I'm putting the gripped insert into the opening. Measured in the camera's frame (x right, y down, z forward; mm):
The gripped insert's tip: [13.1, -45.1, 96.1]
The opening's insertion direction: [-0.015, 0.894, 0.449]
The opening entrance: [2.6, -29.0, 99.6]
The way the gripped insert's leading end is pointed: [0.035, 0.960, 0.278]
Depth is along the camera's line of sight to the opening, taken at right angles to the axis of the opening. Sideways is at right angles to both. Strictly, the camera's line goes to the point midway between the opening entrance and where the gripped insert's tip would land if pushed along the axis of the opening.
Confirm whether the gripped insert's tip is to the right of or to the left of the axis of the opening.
Right

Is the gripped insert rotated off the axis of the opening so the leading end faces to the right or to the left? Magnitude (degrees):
4° right

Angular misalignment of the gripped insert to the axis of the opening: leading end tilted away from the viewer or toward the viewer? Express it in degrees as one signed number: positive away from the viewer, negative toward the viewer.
-10

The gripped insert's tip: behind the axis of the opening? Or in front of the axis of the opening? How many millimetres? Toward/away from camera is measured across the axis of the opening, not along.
5 mm behind
